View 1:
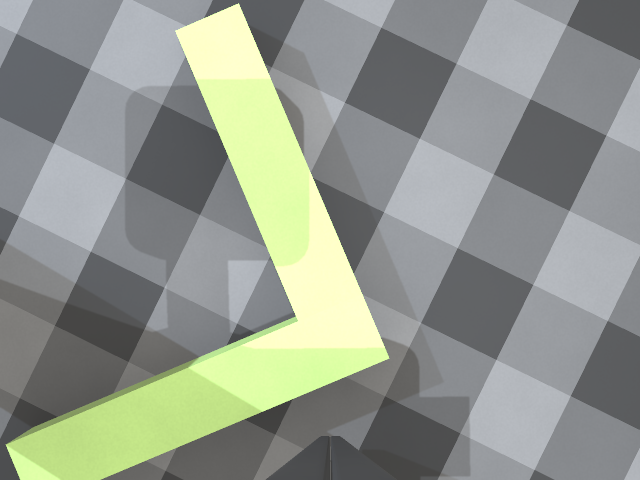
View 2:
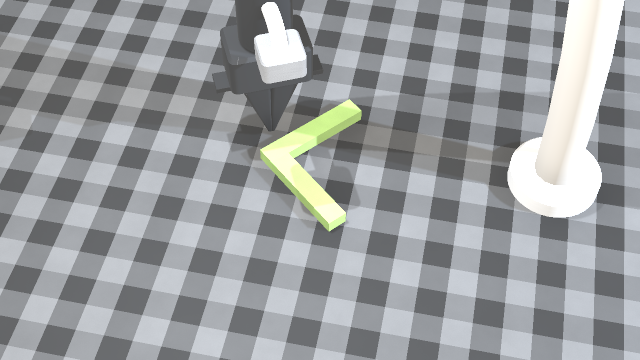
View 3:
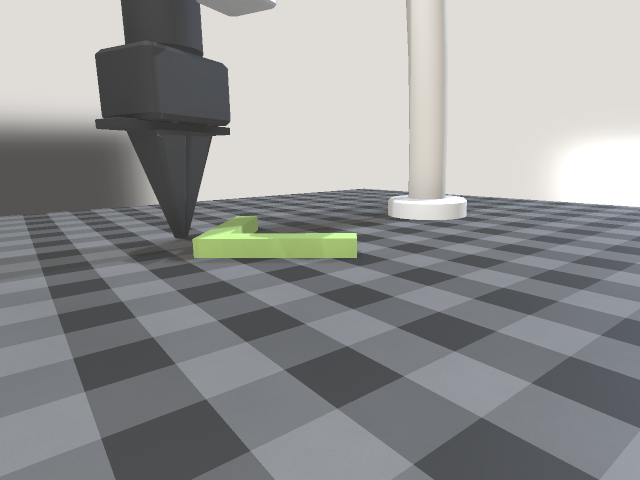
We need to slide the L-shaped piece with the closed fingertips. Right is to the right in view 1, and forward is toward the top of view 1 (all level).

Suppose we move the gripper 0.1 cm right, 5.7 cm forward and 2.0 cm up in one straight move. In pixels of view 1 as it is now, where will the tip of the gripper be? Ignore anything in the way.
(334, 263)

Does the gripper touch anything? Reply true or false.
false
